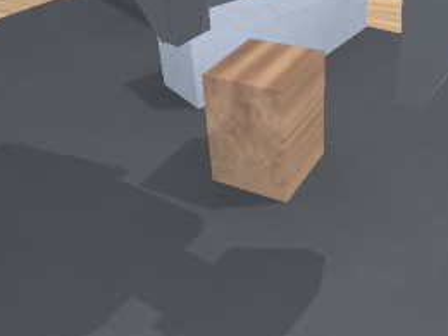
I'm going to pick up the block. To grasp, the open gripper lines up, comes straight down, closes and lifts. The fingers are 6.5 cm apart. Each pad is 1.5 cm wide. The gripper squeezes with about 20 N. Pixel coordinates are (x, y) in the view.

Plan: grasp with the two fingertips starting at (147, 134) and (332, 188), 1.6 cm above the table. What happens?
It's held firmly, and lifts cleanly.
